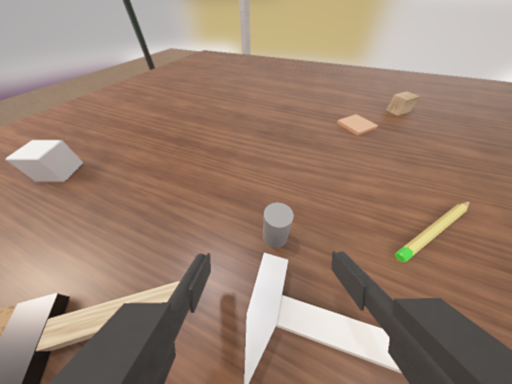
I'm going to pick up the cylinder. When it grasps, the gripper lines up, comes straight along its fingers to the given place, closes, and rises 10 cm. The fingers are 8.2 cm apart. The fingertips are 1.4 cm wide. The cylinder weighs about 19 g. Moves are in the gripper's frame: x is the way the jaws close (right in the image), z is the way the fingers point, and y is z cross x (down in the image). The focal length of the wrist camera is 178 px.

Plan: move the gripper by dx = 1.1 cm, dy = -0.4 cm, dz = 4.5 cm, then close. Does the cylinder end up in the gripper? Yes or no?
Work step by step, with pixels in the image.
Open fingertips: (234, 230) and (322, 229)
Their height above the table: 2.2 cm
Way in: clear.
The fingers overlap it by 1.7 cm from their tips.
Width at the pads: 2.4 cm
Once gripped, the pads press on it about 5° from head-on.
Weight: about 19 g
Center of mass: (276, 226)
The pads can hold that.
Answer: Yes
